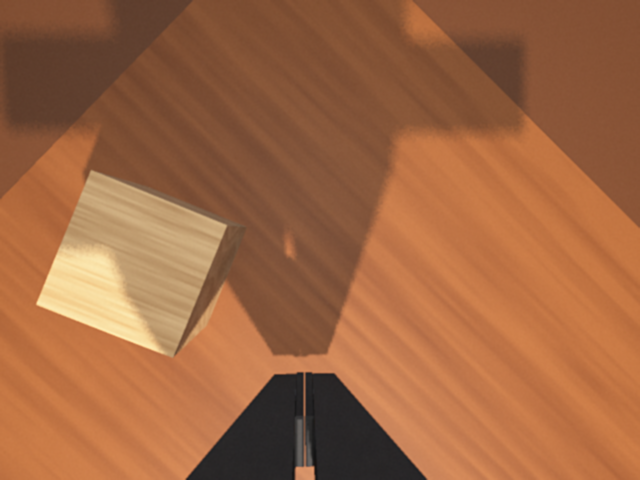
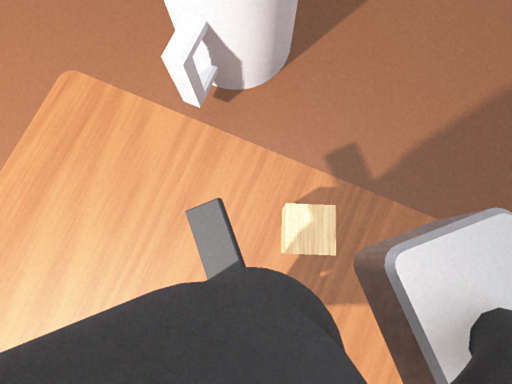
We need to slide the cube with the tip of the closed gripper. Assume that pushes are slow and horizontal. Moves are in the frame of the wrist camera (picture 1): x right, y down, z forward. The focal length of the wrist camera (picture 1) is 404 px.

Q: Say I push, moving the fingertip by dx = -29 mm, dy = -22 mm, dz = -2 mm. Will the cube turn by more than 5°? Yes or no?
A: Yes

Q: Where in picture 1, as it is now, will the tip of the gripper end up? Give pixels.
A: (182, 304)

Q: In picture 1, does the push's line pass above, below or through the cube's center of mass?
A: Below it
